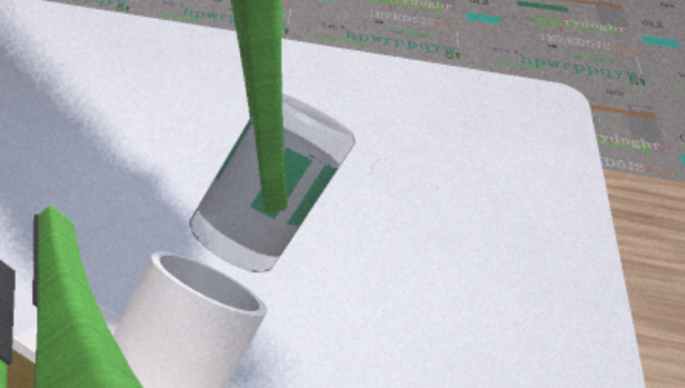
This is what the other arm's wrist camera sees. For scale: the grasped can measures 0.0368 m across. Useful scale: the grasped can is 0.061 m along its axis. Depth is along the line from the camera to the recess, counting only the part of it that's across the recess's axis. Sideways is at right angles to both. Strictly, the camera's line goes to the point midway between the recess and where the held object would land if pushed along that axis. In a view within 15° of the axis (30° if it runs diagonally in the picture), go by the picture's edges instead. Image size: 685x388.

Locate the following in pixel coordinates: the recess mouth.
(209, 281)
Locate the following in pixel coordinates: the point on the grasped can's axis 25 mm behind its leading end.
(261, 194)
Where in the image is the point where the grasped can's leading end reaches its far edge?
(234, 236)
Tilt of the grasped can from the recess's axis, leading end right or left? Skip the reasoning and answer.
Left
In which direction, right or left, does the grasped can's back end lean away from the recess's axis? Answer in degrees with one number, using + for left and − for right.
-5
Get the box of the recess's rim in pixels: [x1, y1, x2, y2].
[159, 255, 259, 311]
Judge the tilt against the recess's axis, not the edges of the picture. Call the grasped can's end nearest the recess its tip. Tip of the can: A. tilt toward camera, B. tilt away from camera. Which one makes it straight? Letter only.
A
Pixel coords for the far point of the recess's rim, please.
(214, 270)
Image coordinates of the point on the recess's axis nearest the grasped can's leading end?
(226, 247)
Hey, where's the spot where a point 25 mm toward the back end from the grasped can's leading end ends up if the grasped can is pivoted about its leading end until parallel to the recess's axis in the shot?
(257, 190)
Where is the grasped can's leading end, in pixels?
(228, 247)
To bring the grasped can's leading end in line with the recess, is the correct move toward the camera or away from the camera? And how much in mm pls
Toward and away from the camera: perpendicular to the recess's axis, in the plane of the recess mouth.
Can't tell exactly from this view: somewhere between 3.0 mm toward and 8.0 mm away. A closer look or another angle would help.
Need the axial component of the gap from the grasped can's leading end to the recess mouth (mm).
15.8
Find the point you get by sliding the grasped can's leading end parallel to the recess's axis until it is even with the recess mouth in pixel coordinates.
(210, 281)
